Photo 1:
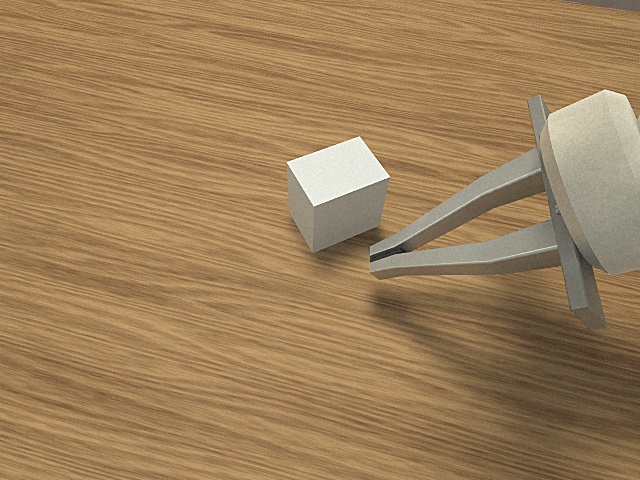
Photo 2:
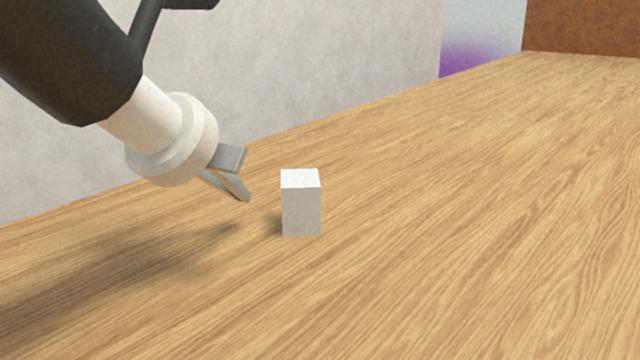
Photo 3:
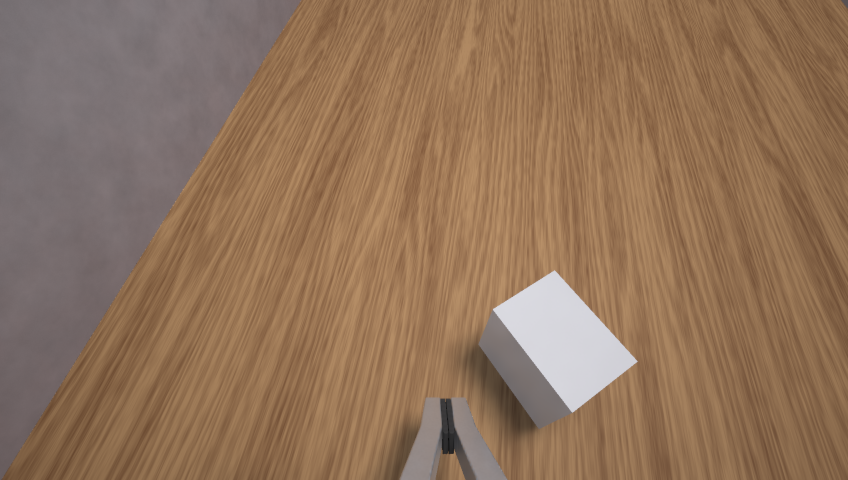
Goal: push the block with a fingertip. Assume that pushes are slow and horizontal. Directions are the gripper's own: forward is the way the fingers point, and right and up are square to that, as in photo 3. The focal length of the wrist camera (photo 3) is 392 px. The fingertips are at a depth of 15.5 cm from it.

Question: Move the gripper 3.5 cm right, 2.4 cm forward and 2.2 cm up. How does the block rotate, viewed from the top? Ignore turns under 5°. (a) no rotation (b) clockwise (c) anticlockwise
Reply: b

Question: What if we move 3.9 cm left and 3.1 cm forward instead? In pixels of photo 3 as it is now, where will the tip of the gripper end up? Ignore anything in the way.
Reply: (358, 364)

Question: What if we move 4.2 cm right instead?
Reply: (551, 407)

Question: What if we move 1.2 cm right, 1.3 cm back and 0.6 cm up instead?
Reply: (481, 416)
